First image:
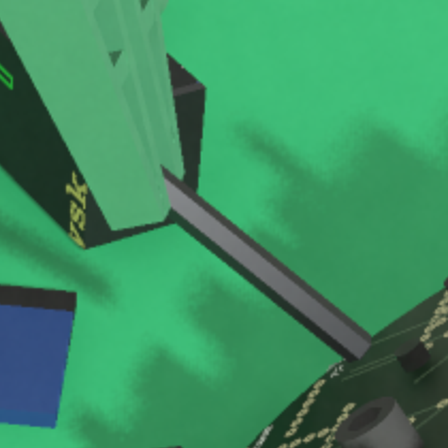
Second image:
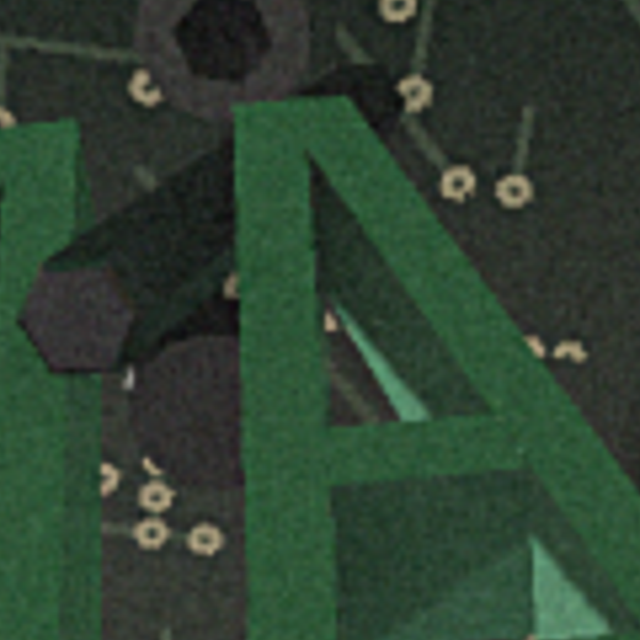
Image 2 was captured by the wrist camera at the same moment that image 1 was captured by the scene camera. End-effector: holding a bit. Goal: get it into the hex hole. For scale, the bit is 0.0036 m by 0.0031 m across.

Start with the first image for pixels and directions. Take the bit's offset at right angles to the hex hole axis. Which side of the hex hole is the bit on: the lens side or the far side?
the far side
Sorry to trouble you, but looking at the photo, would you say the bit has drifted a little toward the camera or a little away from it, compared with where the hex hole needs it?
away
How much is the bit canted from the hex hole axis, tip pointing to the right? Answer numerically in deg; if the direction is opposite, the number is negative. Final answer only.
15
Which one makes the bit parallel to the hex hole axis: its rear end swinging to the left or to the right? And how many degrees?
15 degrees right
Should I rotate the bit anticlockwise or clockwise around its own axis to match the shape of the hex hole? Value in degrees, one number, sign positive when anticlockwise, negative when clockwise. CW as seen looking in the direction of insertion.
-13
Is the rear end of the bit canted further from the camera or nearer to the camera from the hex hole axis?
nearer
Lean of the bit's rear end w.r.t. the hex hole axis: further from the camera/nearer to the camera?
nearer
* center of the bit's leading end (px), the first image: [361, 349]
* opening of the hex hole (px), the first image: [364, 418]
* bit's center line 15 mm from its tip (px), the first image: [254, 263]
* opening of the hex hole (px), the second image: [223, 37]
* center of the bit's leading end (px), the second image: [364, 103]
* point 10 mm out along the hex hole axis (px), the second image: [219, 120]
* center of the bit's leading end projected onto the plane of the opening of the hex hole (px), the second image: [362, 65]
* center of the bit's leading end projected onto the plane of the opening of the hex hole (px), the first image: [385, 385]
